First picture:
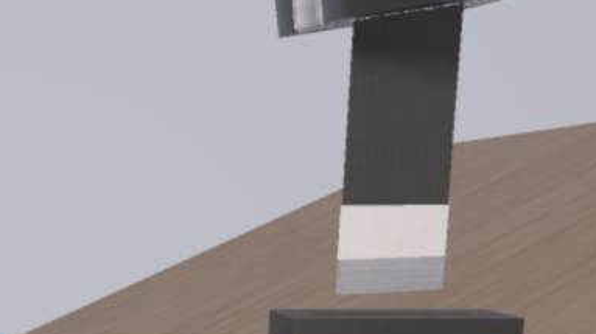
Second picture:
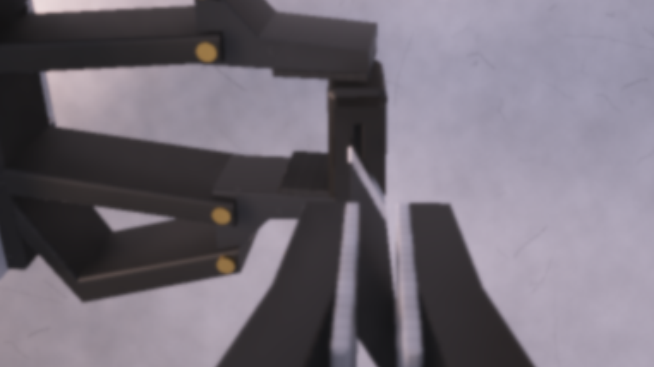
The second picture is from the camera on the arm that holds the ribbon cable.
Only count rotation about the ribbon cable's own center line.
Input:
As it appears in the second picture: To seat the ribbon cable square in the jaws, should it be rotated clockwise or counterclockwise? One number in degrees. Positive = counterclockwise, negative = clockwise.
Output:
-26.2

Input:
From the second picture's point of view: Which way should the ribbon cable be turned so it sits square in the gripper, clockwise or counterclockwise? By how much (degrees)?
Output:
26.2° clockwise
